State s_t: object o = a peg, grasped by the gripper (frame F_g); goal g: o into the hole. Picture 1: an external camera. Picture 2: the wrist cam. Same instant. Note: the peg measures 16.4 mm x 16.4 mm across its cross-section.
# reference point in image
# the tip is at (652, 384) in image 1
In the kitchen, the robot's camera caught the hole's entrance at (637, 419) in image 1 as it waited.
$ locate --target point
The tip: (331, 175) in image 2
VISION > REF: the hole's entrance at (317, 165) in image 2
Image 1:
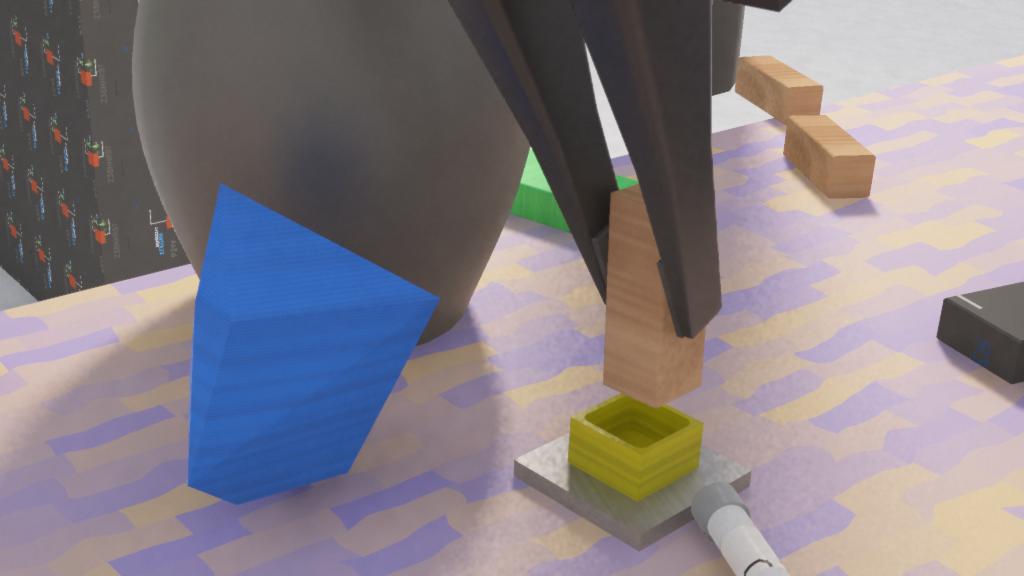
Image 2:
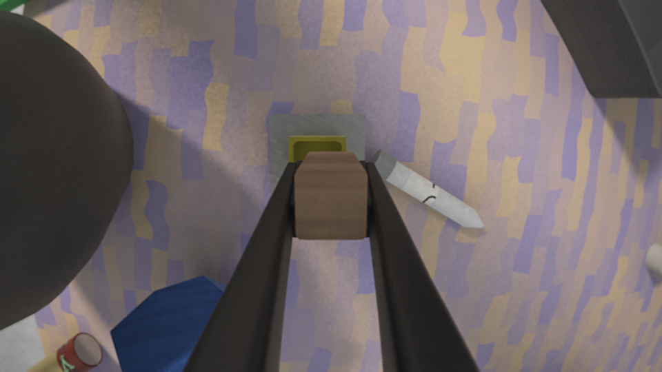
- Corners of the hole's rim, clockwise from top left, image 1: (580, 417), (633, 391), (694, 422), (641, 450)
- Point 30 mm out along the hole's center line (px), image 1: (648, 303)
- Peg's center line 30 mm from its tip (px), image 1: (659, 260)
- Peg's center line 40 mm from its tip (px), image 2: (331, 200)
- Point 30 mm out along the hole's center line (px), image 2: (318, 178)
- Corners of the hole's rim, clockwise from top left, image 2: (292, 141), (342, 141), (341, 189), (292, 189)
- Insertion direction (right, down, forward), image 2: [-0.04, -0.18, 0.98]
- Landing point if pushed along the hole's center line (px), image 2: (329, 170)
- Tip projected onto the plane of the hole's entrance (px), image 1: (647, 430)
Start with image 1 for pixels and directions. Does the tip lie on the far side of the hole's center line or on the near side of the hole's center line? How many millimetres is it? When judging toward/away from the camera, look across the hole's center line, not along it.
Near side, 4.3 mm
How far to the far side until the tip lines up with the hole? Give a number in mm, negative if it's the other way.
4.3
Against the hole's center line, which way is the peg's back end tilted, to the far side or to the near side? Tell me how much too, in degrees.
Far side, 1 degree
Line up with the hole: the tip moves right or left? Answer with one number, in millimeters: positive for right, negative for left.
-2.6
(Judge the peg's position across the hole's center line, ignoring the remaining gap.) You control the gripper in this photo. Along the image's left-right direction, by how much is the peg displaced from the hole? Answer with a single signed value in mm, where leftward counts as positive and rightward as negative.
-2.6 mm
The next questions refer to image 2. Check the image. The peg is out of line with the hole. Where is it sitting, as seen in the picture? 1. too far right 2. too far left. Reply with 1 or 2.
1
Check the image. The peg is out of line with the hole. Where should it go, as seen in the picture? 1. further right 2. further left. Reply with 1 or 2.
2
